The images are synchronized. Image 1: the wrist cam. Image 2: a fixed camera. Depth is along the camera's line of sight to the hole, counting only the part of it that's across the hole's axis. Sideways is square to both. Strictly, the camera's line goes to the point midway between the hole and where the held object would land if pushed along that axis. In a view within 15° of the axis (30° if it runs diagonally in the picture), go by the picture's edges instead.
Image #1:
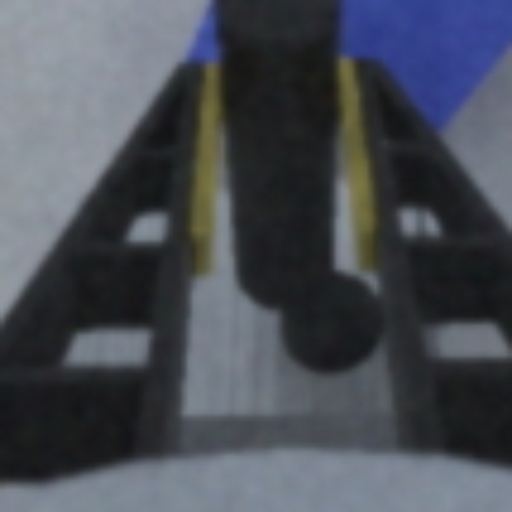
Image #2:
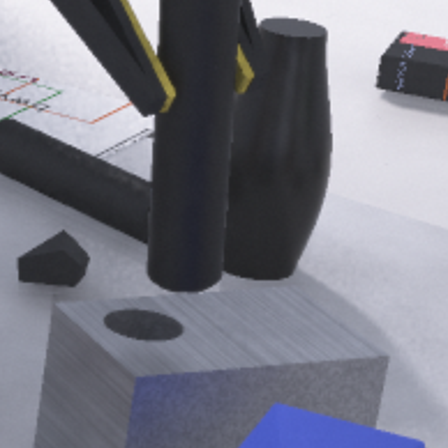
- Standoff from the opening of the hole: 11 mm
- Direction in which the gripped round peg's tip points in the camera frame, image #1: [0.03, 0.66, 0.75]
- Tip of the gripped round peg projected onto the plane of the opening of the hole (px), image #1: (297, 298)
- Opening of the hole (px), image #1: (331, 321)
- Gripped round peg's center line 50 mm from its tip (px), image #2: (198, 33)
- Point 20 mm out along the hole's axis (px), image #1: (308, 267)
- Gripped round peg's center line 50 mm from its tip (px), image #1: (279, 57)
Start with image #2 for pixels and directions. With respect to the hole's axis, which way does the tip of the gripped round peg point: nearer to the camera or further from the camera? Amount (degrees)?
Further, 9°
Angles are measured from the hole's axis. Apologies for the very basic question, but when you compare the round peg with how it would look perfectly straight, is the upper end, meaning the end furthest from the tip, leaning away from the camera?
No
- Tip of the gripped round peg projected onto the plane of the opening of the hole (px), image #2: (175, 330)
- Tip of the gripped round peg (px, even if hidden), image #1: (284, 268)
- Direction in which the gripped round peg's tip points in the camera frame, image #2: [0.05, 0.82, 0.57]
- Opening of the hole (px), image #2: (143, 325)
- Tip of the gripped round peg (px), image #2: (184, 277)
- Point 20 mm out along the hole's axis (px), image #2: (158, 227)
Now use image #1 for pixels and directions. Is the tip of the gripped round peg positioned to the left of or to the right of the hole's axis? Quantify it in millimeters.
Left, 3 mm
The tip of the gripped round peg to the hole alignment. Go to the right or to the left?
Right
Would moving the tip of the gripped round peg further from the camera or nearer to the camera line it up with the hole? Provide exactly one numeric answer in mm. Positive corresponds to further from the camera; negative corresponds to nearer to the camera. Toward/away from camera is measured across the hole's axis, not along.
-5
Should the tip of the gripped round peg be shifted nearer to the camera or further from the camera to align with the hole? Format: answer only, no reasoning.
Nearer
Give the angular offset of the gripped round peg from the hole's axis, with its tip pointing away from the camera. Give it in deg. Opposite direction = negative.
-1
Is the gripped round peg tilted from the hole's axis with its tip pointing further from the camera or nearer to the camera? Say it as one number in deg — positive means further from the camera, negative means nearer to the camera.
-1
